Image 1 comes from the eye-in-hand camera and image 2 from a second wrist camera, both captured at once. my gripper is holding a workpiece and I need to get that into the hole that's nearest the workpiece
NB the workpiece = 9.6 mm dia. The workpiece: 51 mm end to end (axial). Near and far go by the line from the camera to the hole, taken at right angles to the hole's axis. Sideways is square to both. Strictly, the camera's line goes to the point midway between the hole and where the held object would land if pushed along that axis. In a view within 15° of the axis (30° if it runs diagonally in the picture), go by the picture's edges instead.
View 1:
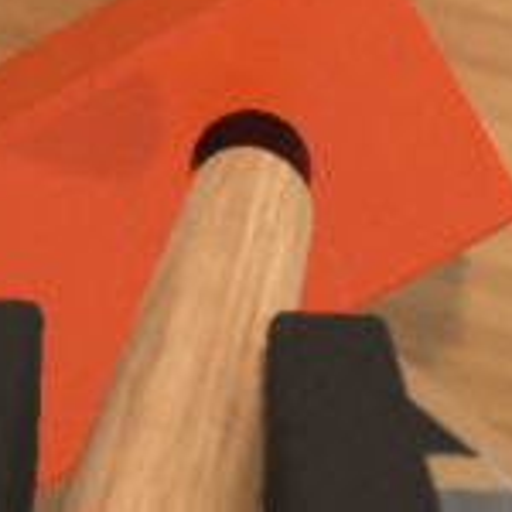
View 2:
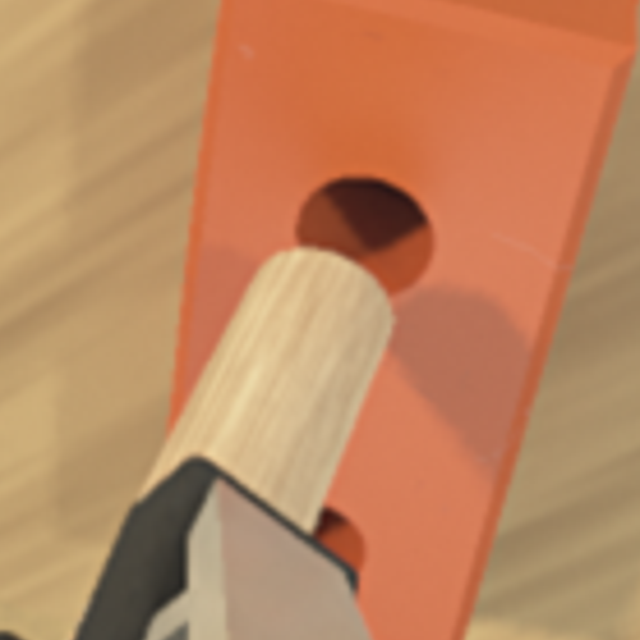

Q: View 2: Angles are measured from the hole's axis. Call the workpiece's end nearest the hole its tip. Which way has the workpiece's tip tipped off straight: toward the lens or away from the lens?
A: Toward the lens, by 10°.

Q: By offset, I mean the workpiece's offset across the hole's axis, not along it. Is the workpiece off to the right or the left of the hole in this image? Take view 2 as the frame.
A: The left

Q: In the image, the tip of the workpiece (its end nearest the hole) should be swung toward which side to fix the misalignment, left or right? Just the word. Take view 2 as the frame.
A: left
